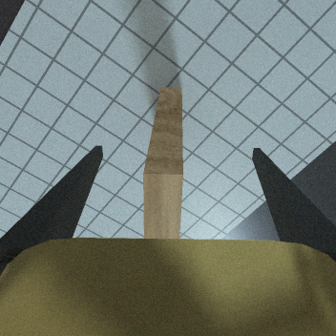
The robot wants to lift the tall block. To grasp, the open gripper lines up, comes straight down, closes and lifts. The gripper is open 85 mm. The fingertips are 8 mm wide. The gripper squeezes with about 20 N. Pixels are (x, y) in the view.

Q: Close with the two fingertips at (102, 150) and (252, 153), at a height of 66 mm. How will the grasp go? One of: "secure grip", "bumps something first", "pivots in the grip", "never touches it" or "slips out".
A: secure grip
